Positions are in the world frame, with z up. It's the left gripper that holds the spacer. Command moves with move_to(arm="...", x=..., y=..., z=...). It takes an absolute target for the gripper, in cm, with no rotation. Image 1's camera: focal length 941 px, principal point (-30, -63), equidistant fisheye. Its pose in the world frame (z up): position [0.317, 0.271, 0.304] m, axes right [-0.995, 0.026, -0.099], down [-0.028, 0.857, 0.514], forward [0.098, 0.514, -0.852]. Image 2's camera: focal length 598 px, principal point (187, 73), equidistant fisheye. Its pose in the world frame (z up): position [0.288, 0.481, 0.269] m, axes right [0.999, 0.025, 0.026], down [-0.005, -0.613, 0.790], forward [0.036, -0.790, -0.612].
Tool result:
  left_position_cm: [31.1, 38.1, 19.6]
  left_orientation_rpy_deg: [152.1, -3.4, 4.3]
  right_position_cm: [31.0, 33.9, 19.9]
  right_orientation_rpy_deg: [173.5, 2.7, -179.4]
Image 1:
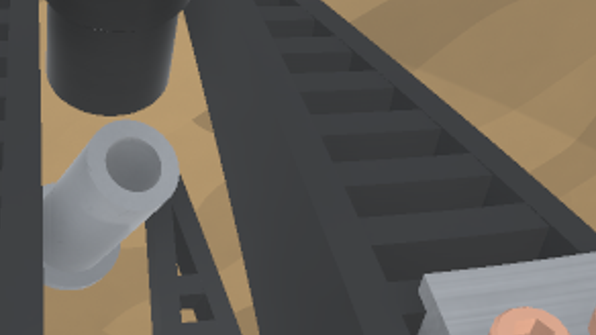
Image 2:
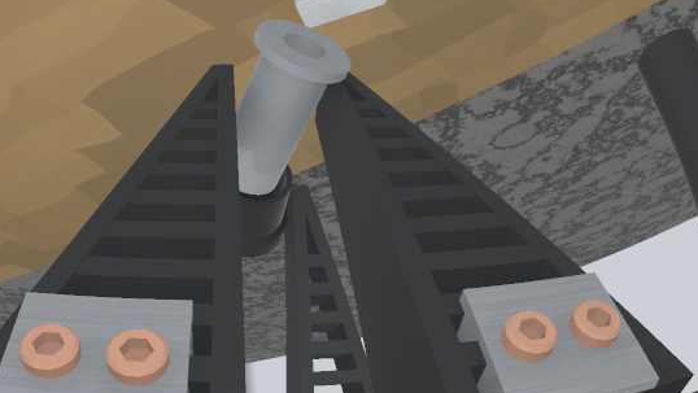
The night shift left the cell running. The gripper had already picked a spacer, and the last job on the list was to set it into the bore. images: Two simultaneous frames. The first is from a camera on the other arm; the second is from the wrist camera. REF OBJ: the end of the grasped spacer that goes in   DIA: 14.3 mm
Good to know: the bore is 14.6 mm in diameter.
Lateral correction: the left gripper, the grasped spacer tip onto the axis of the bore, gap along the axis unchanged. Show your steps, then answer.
Now at [31.1, 38.1, 19.6]
Move by [0.4, -0.1, -0.7]
x: 31.1 + 0.4 = 31.5
y: 38.1 - 0.1 = 38.0
z: 19.6 - 0.7 = 18.9
So: move_to(arm="left", x=31.5, y=38.0, z=18.9)
